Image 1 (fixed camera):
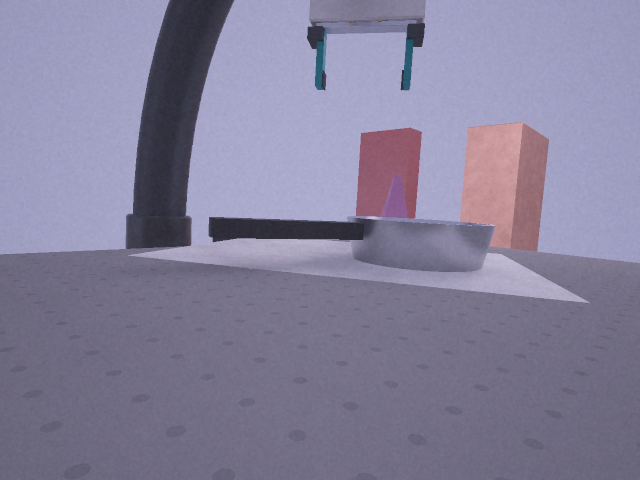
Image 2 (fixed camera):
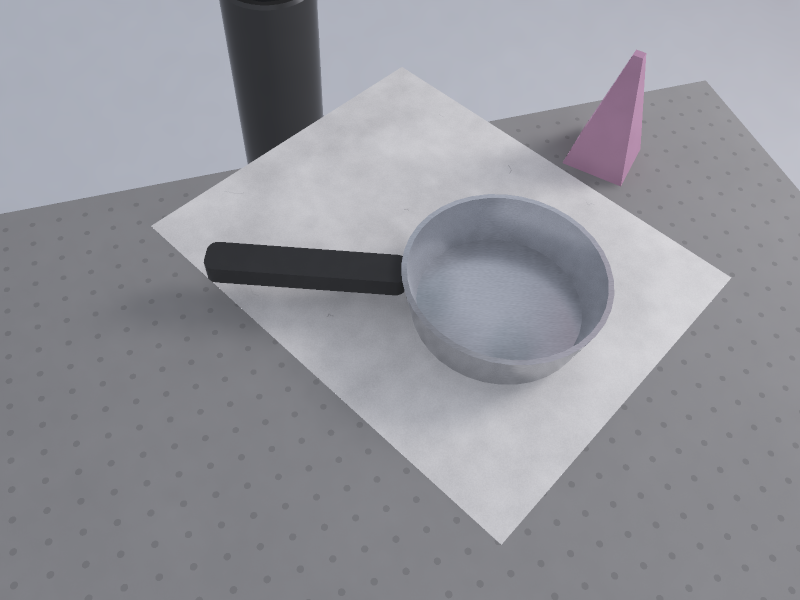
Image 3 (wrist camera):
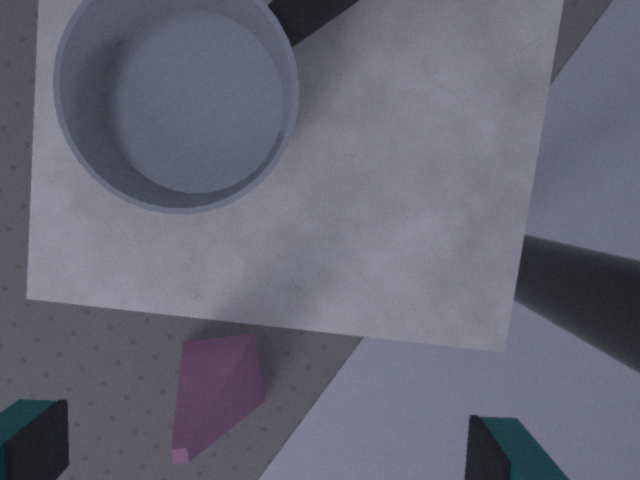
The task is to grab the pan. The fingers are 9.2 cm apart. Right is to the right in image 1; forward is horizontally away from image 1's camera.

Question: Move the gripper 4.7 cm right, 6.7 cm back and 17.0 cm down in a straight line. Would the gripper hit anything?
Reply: Yes.
